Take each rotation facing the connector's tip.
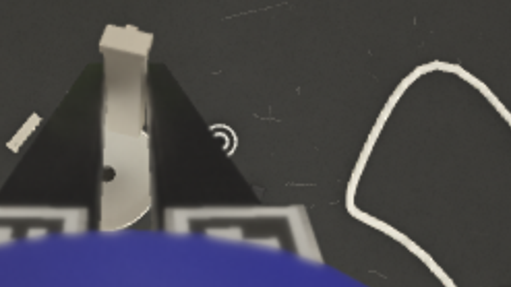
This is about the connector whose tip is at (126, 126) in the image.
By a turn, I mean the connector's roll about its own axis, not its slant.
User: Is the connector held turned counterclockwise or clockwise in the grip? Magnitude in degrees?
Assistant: counterclockwise, 16.5°
